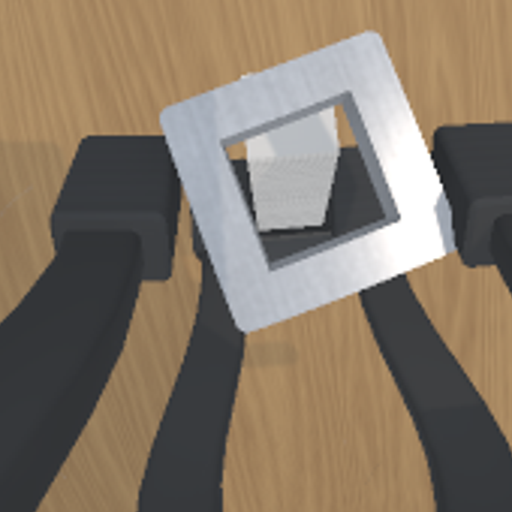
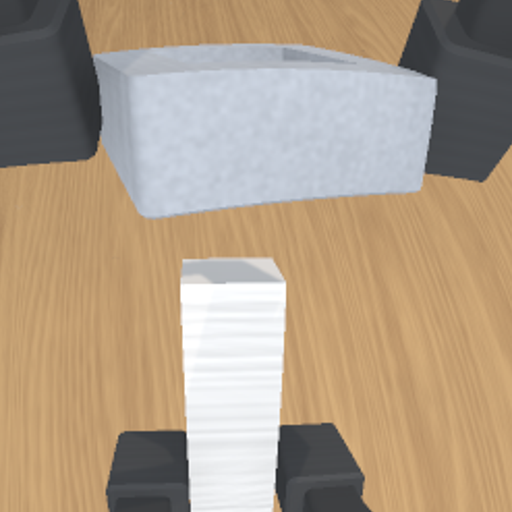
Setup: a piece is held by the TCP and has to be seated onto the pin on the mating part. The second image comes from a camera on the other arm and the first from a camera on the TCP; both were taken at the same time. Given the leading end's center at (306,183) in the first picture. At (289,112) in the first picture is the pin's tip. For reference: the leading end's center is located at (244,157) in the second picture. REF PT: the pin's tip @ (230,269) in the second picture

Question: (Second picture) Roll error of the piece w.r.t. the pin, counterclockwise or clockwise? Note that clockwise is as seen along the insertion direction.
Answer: counterclockwise

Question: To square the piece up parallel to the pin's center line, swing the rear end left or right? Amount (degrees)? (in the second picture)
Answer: left, 1°

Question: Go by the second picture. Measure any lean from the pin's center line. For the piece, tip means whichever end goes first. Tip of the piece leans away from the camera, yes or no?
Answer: Yes

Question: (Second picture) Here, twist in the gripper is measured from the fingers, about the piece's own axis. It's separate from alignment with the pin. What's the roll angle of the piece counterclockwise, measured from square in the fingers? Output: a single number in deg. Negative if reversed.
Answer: 19

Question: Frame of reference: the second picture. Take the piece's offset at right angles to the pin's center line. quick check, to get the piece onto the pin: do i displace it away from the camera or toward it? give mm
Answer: away from the camera, 13.4 mm

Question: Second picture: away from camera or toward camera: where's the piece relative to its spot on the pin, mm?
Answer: toward camera, 13.4 mm
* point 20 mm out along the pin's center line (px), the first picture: (290,40)
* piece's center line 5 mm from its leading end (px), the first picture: (308,182)
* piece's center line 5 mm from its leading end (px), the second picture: (244,102)
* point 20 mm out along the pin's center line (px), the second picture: (228,100)
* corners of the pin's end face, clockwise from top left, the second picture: (182,259), (271,257), (286,282), (180,284)
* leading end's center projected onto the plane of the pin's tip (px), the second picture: (244,306)
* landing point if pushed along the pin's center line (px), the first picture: (302,214)

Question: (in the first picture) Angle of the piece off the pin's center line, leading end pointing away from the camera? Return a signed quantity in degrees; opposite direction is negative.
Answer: 15

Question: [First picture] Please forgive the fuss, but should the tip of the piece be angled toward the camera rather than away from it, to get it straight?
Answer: Yes
